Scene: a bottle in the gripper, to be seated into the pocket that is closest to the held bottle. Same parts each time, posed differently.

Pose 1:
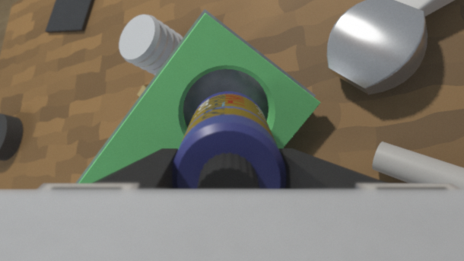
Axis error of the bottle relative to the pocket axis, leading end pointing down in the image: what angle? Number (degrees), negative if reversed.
0
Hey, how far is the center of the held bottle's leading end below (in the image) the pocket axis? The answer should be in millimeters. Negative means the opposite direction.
5.8
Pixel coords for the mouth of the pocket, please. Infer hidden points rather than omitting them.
[226, 113]
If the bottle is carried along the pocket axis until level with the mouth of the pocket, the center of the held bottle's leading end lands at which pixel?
[228, 125]

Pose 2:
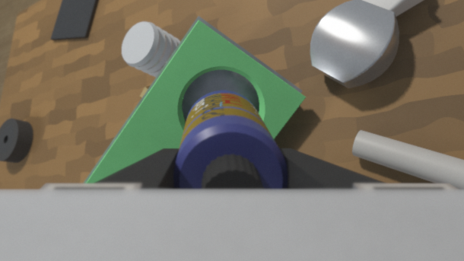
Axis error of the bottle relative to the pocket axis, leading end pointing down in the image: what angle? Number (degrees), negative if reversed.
0
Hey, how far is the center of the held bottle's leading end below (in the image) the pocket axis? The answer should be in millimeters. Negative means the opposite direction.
3.0
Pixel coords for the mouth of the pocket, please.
[221, 109]
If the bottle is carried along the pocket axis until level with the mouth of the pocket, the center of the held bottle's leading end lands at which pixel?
[221, 115]

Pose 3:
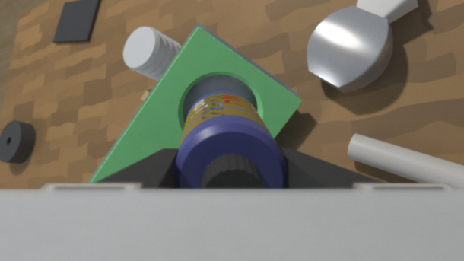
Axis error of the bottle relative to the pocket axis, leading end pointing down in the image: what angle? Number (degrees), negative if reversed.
0
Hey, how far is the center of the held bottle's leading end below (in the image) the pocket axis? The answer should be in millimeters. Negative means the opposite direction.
0.0
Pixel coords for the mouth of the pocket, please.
[220, 113]
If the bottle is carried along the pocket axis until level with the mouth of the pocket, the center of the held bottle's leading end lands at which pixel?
[220, 113]

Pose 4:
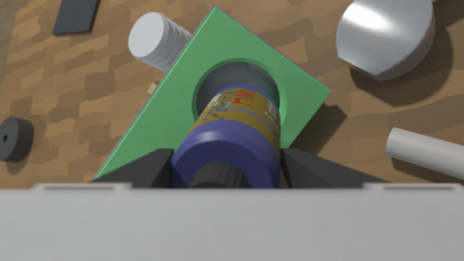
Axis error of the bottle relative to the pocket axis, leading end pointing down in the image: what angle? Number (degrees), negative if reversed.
-5
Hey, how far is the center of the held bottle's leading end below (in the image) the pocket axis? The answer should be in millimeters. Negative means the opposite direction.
5.1
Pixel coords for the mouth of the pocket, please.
[239, 105]
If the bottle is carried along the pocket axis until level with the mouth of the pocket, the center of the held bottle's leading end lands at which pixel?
[241, 115]

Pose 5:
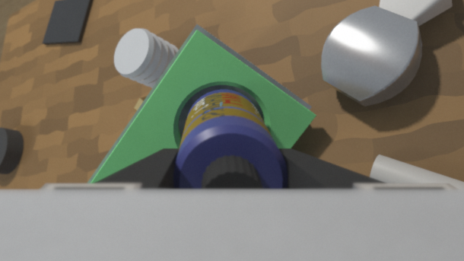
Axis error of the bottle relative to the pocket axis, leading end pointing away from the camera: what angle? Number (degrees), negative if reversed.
-1
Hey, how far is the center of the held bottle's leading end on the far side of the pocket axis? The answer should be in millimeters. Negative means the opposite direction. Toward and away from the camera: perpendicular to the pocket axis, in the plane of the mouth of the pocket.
-2.4
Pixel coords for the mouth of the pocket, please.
[222, 129]
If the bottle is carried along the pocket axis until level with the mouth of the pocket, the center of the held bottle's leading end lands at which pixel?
[223, 124]

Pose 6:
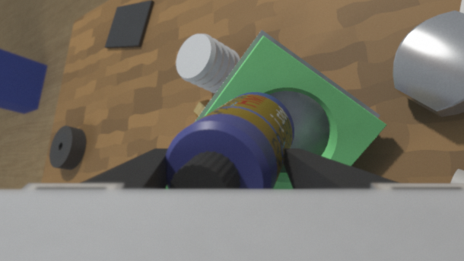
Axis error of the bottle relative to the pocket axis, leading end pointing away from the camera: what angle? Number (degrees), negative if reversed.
3
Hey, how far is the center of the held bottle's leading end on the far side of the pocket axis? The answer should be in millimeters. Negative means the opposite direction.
-6.7
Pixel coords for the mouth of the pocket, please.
[286, 135]
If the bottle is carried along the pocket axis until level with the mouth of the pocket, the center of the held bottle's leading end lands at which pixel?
[256, 126]

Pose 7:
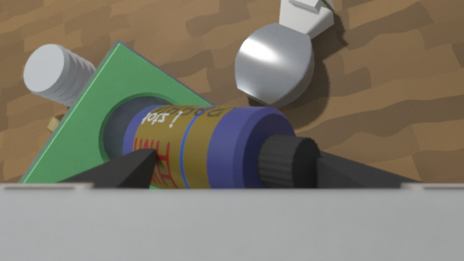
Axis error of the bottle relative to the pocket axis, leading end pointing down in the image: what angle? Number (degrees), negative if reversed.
6
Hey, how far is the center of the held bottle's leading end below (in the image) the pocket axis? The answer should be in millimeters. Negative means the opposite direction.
-2.1
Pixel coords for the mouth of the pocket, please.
[147, 139]
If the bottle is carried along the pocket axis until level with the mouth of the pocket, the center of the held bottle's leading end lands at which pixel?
[150, 135]

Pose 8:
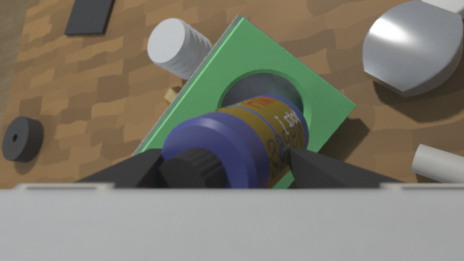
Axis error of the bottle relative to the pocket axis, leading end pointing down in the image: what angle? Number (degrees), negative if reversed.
2
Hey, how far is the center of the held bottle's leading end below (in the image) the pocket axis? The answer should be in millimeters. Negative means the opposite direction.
4.6
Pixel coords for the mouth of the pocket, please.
[263, 116]
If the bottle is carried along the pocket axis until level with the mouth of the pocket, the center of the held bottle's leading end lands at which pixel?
[268, 125]
